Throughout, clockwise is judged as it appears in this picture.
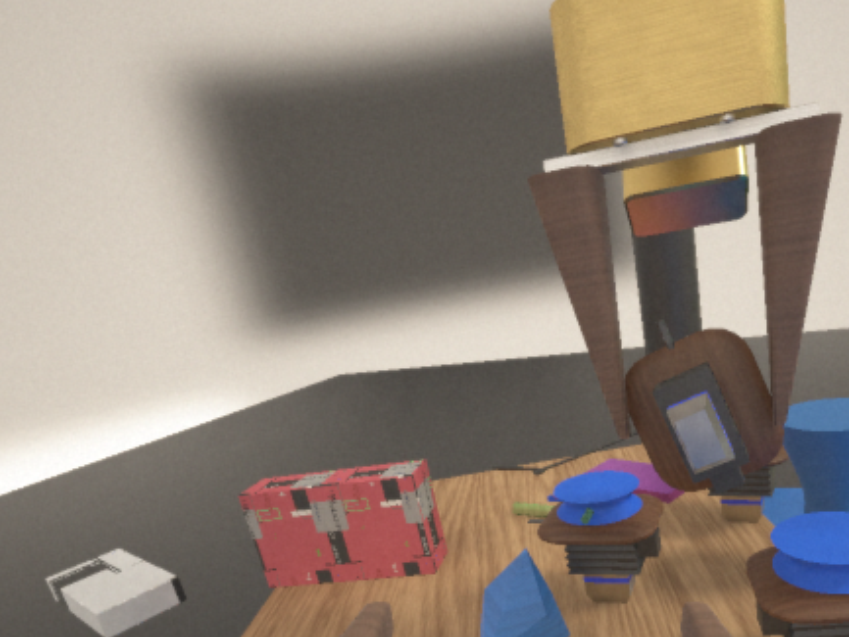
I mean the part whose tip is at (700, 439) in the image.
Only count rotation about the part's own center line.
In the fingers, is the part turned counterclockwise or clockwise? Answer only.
counterclockwise
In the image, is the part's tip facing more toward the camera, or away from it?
toward
